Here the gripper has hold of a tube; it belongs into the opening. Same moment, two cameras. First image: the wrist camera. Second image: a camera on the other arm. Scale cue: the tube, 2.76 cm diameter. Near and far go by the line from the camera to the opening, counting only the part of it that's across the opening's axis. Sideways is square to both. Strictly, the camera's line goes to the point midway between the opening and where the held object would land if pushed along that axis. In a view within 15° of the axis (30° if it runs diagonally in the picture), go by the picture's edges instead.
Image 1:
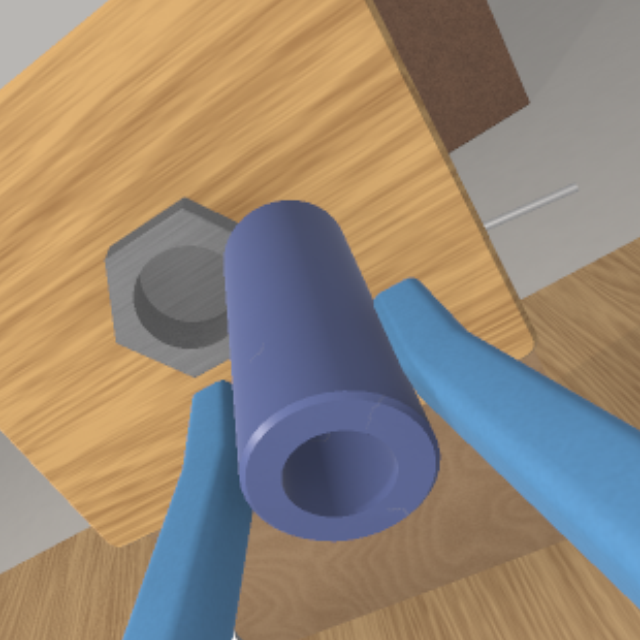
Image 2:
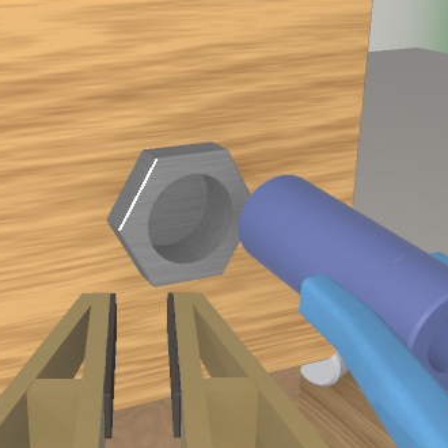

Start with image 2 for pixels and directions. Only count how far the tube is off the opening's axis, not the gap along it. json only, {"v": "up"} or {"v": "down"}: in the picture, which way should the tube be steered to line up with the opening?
{"v": "down"}
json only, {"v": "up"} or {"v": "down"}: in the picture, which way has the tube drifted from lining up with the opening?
{"v": "up"}
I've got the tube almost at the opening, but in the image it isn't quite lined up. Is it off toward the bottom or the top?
top
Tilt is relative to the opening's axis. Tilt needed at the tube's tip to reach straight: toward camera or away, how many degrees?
Away, 2°
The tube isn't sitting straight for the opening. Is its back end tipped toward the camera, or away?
Away
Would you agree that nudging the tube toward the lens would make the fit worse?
No
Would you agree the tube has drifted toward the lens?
No
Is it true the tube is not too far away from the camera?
No
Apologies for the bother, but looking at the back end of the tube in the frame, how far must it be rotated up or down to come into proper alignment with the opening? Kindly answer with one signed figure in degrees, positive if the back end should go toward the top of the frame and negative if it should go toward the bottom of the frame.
+3°
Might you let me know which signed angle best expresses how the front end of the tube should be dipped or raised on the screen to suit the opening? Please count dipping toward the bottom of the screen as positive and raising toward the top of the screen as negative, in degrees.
+3°
